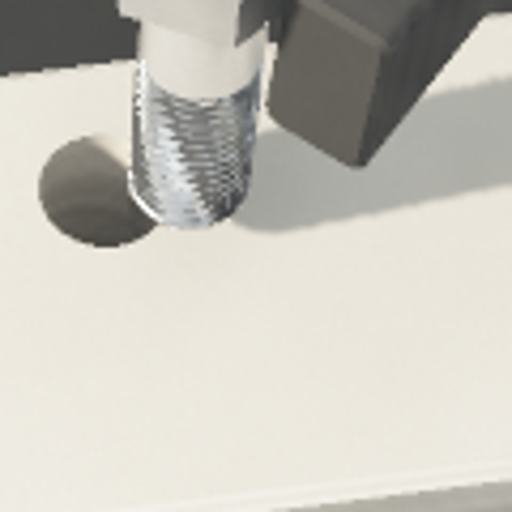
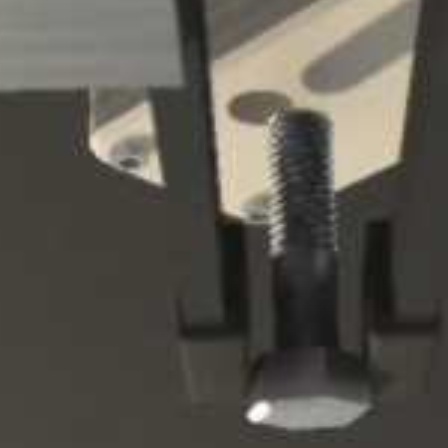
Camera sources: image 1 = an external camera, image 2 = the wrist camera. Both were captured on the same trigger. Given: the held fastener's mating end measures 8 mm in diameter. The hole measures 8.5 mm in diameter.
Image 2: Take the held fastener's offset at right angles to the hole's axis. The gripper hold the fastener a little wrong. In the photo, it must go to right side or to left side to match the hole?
Left side
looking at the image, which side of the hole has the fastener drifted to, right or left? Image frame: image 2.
right
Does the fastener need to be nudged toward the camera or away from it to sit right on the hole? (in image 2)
Away from it
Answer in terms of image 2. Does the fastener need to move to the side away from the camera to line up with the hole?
Yes
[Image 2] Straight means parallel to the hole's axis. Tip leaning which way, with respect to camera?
Toward the camera.
